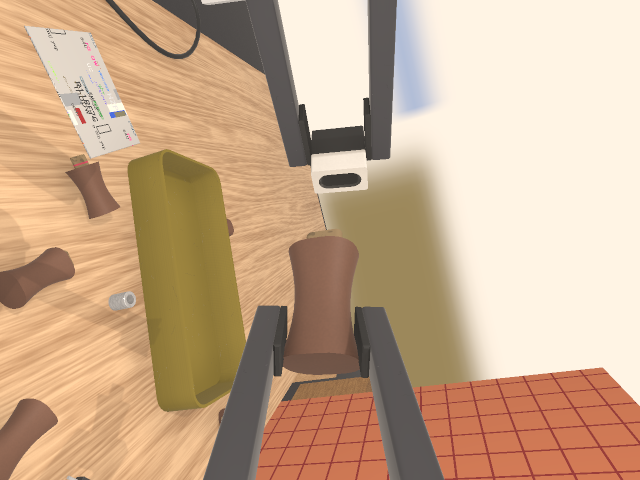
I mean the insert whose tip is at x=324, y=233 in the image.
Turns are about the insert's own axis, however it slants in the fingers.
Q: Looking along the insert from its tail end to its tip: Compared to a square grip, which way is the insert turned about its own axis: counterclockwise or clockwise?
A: Counterclockwise

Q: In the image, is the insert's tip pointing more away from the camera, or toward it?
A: Away

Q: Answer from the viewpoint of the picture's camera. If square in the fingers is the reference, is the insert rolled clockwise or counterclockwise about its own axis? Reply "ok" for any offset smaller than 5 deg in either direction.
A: Counterclockwise

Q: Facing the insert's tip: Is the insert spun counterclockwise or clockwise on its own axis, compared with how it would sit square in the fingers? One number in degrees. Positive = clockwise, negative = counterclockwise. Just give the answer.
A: 18

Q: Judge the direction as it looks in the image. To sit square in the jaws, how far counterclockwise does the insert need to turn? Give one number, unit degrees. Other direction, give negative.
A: -18
